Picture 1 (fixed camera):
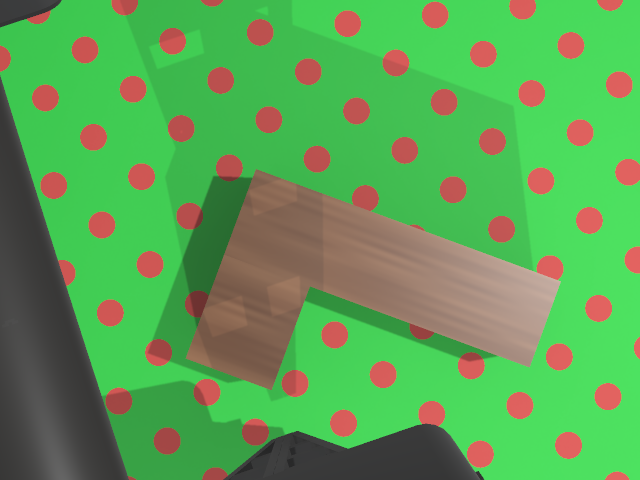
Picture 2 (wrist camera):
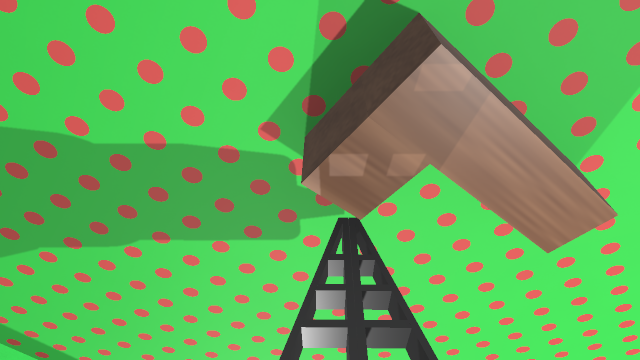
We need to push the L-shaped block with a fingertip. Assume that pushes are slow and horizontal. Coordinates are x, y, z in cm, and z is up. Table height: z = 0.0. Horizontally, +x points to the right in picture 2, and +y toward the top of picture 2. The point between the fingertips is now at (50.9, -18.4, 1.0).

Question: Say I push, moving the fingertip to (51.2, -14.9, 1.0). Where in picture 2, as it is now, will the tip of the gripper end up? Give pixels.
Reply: (361, 157)

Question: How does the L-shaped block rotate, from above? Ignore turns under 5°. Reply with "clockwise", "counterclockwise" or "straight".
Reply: clockwise

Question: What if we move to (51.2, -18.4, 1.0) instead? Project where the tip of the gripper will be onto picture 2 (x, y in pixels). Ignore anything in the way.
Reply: (355, 224)

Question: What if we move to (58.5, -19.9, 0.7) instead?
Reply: (511, 243)

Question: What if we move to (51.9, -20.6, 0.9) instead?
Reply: (366, 255)

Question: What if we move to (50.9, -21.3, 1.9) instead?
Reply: (345, 282)
